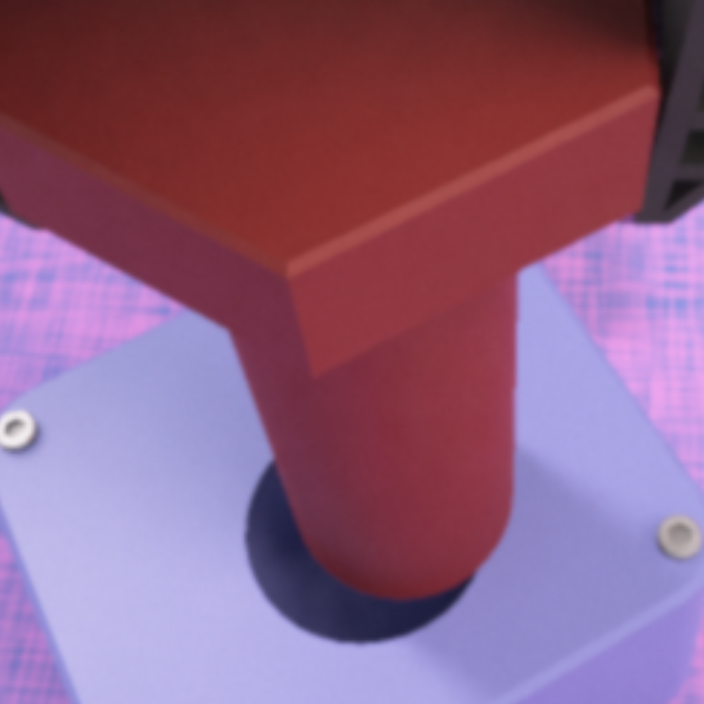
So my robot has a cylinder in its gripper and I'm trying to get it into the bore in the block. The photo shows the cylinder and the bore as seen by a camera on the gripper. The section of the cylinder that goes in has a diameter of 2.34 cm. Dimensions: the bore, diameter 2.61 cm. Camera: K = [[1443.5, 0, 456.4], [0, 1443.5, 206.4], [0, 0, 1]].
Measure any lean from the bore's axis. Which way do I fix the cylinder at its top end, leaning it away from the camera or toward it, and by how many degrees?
Away from the camera, 4°
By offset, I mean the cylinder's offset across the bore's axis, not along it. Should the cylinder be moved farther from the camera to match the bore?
No
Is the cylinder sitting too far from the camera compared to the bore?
Yes
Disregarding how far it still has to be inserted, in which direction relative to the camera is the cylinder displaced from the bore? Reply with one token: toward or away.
away
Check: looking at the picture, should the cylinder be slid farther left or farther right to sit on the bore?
Farther left
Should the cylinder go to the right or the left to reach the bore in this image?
The left
